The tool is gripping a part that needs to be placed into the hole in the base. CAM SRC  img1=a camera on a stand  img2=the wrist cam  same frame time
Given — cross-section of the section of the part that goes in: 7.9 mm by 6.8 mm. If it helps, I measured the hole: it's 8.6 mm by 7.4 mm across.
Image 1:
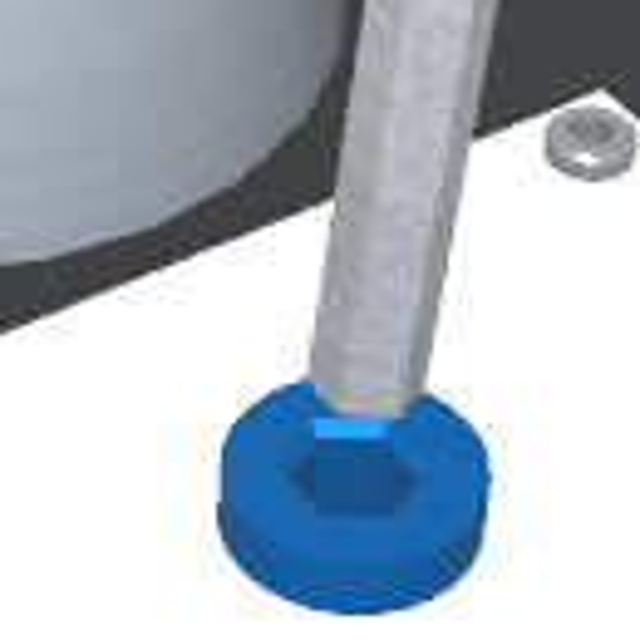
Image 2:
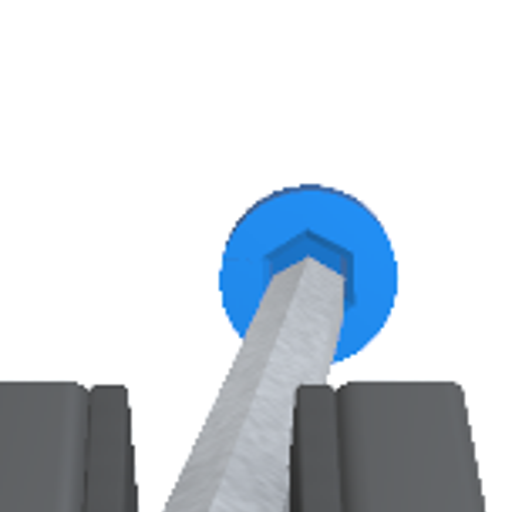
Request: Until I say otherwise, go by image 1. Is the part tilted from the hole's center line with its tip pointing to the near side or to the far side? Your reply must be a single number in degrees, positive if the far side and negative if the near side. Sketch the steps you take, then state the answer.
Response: Tip at (364,388)
20 mm back along its center line: (407,138)
If it were straight, that would be at (386,152)
The difference has a component of 17.5 px to the far side
At about 10.3 px/mm, that's 17.5 / 10.3 = 1.7 mm
Its rear end leans asin(1.7 / 20) = 5° that way, so its tip points to the near side
Answer: -5

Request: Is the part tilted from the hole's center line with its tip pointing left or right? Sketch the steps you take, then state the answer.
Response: Tip at (364,388)
20 mm back along its center line: (407,138)
If it were straight, that would be at (386,152)
The difference has a component of 20.4 px right
At about 16.23 px/mm, that's 20.4 / 16.23 = 1.3 mm
Its rear end leans asin(1.3 / 20) = 4° that way, so its tip points left
Answer: left
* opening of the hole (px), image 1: (355,466)
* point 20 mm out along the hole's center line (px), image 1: (376,242)
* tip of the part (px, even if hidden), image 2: (308,295)
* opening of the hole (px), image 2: (308,281)
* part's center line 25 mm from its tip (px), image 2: (283,367)
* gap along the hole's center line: 7.2 mm
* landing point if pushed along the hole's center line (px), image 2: (307,281)
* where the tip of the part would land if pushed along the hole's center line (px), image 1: (357,466)

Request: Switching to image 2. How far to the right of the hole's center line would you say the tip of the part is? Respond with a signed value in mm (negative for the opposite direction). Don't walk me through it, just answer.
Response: -0.1
